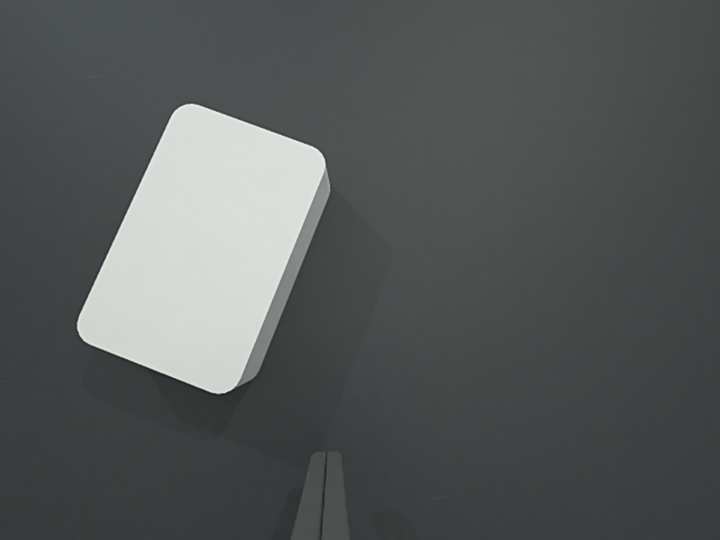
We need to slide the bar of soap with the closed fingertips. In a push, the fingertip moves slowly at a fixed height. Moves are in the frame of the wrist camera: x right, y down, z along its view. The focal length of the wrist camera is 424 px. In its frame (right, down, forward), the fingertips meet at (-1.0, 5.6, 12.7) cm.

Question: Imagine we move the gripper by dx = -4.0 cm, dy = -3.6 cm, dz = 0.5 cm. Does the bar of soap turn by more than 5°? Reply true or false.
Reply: true

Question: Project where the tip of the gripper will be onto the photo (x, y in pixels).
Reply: (200, 333)

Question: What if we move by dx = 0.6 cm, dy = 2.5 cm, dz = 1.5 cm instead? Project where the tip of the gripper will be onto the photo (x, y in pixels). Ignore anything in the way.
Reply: (349, 511)

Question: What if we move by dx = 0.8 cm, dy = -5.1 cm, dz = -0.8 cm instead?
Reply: (353, 287)
